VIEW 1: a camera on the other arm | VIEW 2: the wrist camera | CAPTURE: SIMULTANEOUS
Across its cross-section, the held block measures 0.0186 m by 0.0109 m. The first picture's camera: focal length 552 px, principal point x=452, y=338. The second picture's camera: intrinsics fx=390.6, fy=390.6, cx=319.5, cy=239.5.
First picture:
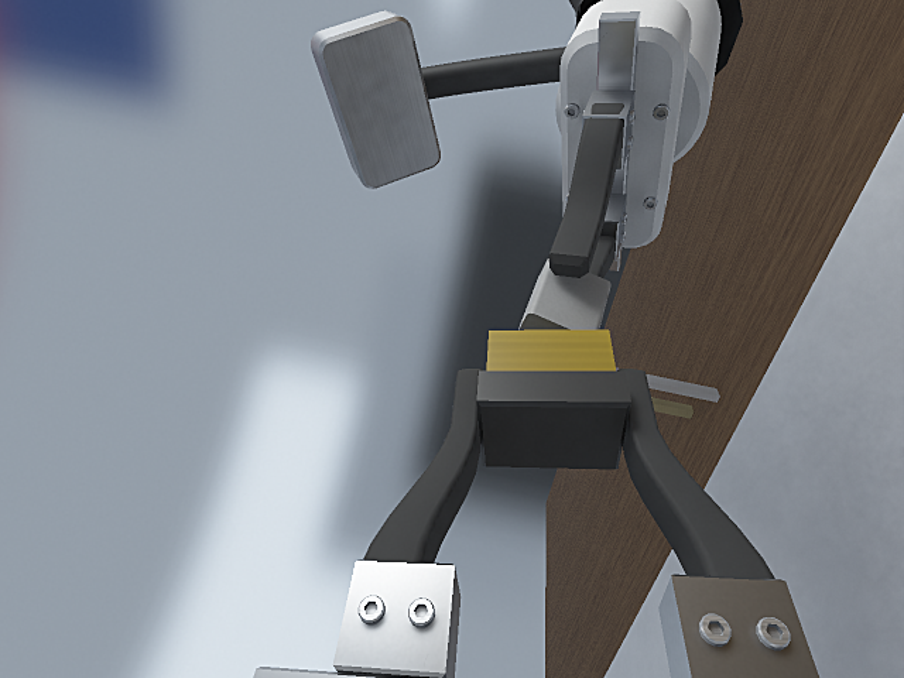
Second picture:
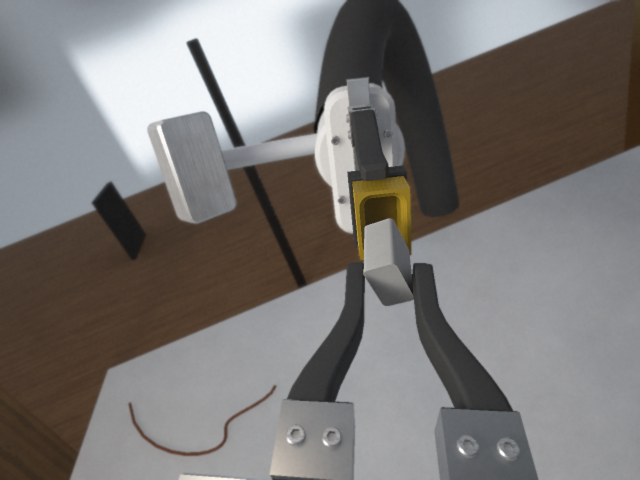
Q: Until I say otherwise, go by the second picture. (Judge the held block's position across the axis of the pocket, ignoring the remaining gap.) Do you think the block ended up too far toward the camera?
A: No
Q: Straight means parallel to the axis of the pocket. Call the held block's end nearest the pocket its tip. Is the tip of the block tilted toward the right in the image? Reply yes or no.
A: yes
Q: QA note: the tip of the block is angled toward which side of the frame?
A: Right
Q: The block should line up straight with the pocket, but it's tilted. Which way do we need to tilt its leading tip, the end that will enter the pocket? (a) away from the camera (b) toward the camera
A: a
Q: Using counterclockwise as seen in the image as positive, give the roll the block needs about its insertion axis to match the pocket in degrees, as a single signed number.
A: -20
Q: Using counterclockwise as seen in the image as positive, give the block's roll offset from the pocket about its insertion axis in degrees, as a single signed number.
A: 20
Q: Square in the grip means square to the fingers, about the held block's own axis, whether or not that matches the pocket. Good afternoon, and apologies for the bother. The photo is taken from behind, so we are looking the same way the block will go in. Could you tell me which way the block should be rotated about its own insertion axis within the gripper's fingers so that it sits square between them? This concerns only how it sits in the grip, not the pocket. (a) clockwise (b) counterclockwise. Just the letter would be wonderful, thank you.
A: a
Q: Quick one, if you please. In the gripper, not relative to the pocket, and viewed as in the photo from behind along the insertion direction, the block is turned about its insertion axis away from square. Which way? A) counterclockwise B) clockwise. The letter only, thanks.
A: A
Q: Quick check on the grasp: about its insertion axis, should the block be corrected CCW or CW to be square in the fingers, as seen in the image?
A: CW
